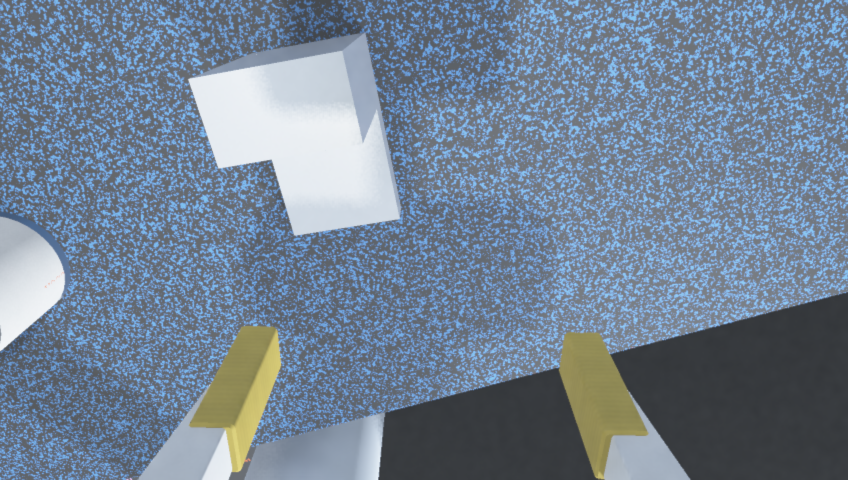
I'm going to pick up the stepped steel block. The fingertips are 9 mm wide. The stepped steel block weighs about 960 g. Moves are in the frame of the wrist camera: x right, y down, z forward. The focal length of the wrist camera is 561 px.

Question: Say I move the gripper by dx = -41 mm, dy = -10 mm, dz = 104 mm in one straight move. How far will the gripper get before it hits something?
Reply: All the way

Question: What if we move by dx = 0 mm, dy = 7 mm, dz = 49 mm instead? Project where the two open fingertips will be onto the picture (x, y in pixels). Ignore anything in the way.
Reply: [319, 340] and [523, 344]

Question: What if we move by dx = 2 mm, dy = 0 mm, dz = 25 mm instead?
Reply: [310, 329] and [546, 334]

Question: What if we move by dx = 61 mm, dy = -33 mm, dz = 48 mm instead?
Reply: [512, 212] and [717, 216]
